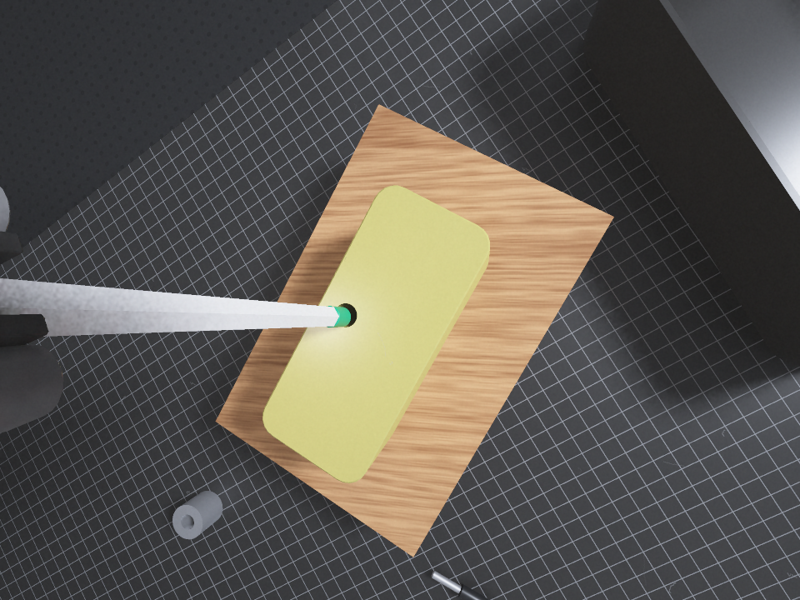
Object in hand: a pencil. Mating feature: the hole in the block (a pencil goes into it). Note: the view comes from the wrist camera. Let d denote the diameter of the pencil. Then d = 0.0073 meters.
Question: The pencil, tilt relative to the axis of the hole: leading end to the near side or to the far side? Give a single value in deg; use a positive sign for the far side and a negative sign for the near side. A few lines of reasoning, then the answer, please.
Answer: Leading end at (342, 317)
50 mm back along its center line: (272, 315)
If it were straight, that would be at (274, 322)
The difference has a component of 2.1 px to the far side
At about 3.72 px/mm, that's 2.1 / 3.72 = 0.6 mm
Its tail end leans asin(0.6 / 50) = 1° that way, so its leading end points to the near side
=> -1

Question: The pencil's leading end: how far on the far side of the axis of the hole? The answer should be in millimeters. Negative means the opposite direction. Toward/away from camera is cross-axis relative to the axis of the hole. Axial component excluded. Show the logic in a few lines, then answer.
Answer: Leading end at (342, 317), hole at (345, 315)
Gap along the axis ≈ 1.3 mm
Pushed straight in, it lands at (343, 316)
Its miss has a component of 2.3 px to the far side
Scale that way ≈ 2.59 px/mm
Offset = 2.3 / 2.59 = 0.9 mm
=> 0.9

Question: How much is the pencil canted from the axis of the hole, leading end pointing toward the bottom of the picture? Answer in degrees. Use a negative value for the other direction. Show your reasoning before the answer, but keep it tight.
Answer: Leading end at (342, 317)
50 mm back along its center line: (272, 315)
If it were straight, that would be at (274, 322)
The difference has a component of 7.7 px toward the top of the picture
At about 4.04 px/mm, that's 7.7 / 4.04 = 1.9 mm
Its tail end leans asin(1.9 / 50) = 2° that way, so its leading end points toward the bottom of the picture
=> 2
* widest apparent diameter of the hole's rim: 24 px
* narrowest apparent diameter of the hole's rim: 23 px
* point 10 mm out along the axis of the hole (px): (336, 316)
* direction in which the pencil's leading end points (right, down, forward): [0.21, 0.04, 0.98]
